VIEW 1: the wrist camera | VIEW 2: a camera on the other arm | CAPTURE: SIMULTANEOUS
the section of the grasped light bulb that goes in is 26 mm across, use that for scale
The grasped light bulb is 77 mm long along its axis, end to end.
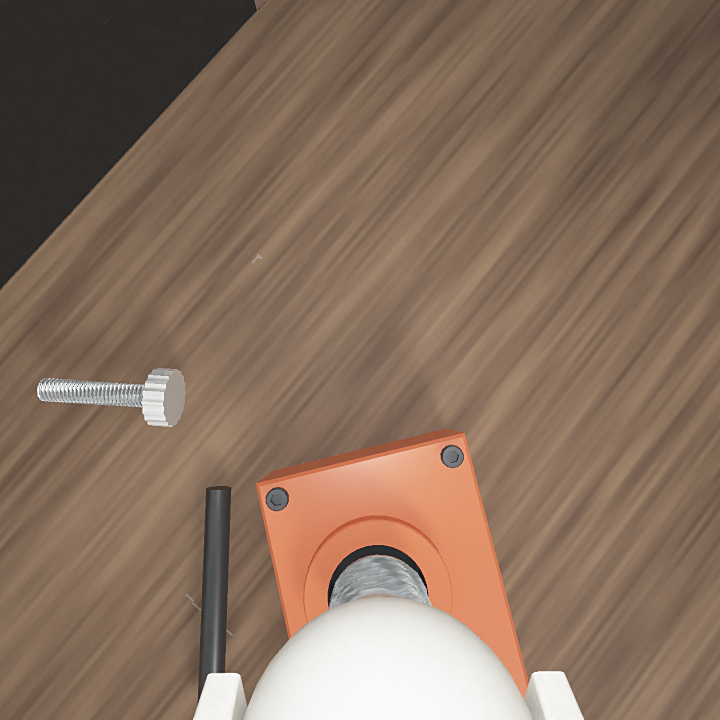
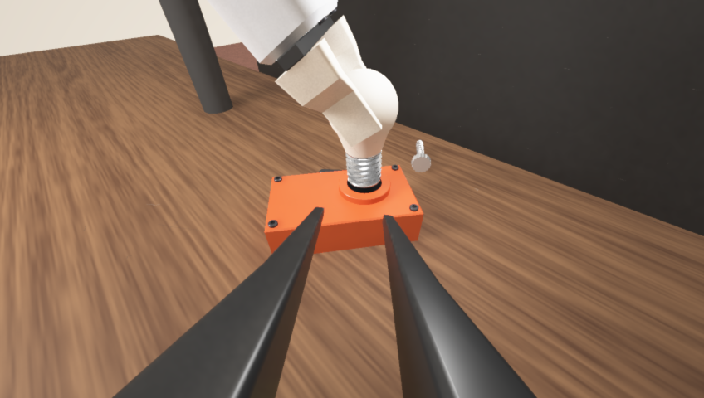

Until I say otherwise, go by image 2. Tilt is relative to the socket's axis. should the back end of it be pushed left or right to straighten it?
right
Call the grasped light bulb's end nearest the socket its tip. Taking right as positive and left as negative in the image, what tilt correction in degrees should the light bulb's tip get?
-2°
